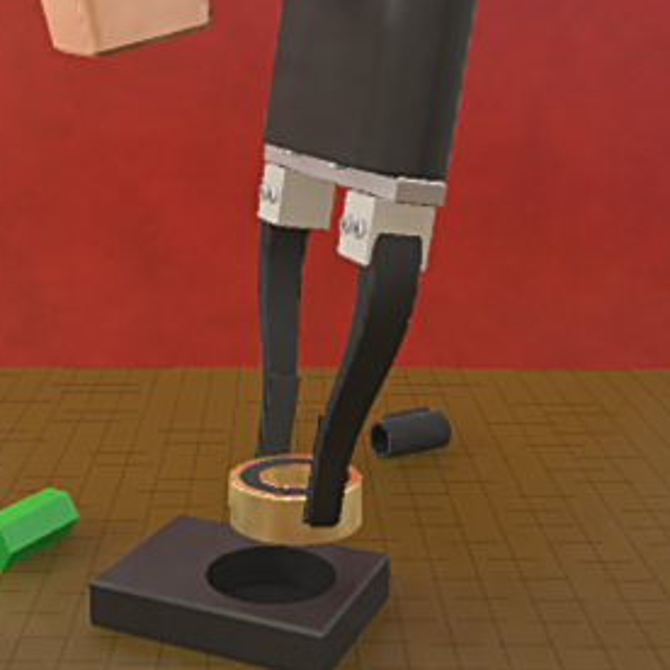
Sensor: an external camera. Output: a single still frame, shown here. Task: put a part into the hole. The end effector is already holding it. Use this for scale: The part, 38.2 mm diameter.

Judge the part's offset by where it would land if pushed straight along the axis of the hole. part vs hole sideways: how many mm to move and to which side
7.2 mm, left
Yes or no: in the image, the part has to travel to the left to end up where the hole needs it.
Yes
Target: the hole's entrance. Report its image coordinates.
(271, 573)
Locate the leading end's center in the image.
(295, 519)
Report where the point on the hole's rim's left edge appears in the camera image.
(205, 572)
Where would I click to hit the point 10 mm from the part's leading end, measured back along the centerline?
(295, 486)
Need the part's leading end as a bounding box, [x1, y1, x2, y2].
[230, 496, 361, 544]
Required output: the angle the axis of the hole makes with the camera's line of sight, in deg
64 degrees
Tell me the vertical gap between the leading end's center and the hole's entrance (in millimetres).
18.1 mm
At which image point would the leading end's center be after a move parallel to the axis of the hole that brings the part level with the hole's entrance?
(295, 576)
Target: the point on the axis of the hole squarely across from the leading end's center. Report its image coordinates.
(270, 516)
